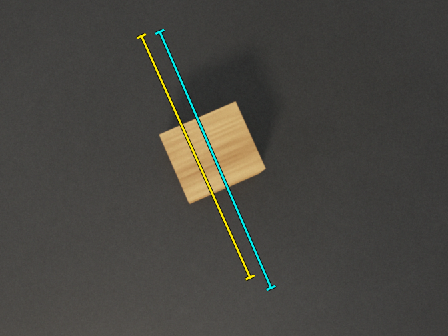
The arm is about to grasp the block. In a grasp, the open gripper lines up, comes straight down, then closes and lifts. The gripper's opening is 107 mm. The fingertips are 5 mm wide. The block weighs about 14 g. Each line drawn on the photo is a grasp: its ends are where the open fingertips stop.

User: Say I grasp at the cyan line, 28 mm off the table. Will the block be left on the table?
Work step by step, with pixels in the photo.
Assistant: Open fingertips: (159, 31) and (271, 287)
Way in: clear.
Between the pads: nothing. They close 2 mm short of it.
Answer: Yes
